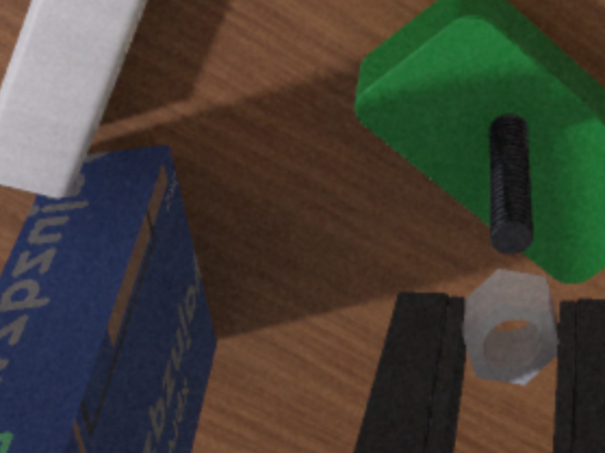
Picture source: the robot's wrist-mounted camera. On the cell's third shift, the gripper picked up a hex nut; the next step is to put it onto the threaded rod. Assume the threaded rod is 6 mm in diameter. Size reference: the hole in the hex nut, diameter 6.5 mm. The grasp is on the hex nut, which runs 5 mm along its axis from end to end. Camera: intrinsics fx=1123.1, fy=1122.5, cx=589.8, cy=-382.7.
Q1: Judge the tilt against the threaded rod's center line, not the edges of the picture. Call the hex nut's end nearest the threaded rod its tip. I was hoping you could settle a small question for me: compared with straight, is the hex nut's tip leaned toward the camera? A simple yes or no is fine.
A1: No

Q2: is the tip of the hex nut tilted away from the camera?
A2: yes

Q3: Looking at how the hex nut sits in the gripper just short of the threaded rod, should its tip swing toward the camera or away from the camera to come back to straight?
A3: Its tip should swing 7° toward the camera.

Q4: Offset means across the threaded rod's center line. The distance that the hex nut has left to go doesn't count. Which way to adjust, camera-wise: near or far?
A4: Far.
